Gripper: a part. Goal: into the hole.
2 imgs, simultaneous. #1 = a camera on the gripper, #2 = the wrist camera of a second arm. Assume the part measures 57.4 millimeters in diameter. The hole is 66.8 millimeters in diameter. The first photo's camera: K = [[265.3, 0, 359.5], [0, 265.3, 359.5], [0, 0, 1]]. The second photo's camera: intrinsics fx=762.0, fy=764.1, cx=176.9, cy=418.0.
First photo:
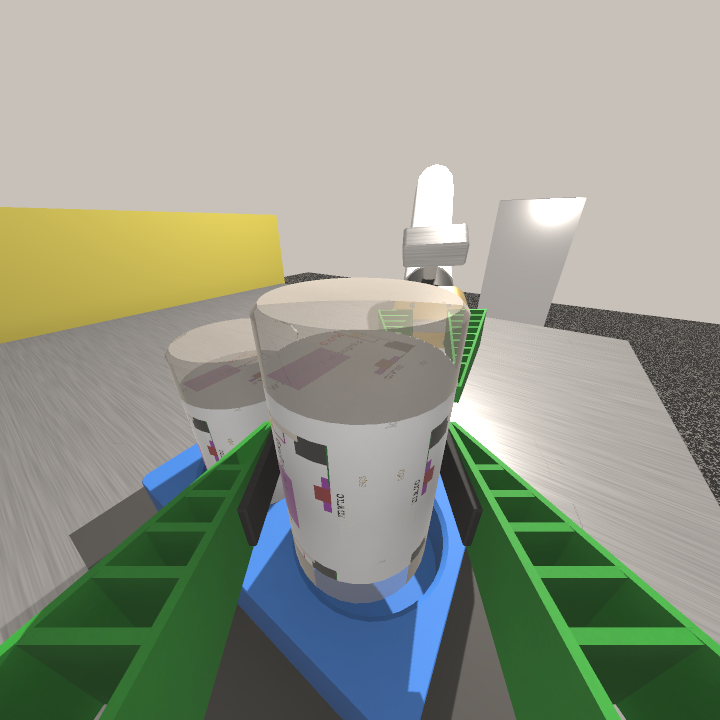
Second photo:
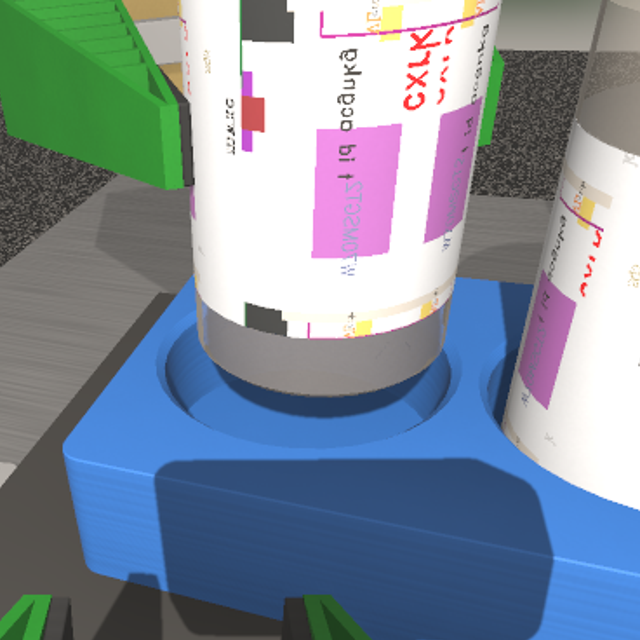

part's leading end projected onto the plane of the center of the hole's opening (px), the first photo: (359,528)
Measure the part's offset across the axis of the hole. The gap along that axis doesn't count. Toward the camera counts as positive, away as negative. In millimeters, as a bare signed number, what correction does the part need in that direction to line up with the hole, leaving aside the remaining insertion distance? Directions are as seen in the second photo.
5
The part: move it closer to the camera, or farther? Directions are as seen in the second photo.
Closer
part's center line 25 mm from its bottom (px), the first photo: (359,487)
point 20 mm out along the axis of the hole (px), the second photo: (307,276)
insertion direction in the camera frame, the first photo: [0.00, 0.89, 0.46]
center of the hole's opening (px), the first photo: (369,520)
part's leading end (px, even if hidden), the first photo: (359,524)
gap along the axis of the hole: 3 mm
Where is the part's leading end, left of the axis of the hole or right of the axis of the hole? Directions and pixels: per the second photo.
right
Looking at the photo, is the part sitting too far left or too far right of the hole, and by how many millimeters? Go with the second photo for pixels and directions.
Too far right, 3 mm
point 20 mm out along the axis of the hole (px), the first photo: (370,492)
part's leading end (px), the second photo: (318,332)
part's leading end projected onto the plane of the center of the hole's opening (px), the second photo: (317,343)
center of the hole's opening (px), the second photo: (304,353)
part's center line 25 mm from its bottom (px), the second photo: (323,233)
